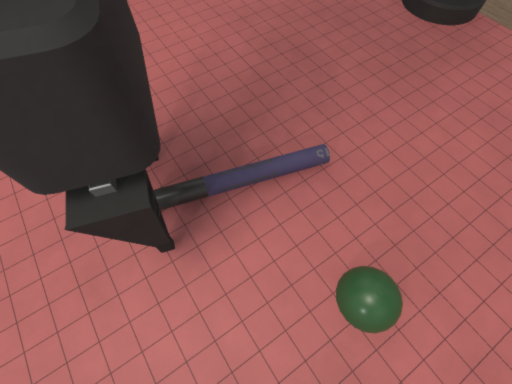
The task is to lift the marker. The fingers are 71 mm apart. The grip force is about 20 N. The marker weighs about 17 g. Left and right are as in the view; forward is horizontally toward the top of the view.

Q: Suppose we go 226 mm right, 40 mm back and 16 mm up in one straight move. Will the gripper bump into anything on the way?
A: Yes.
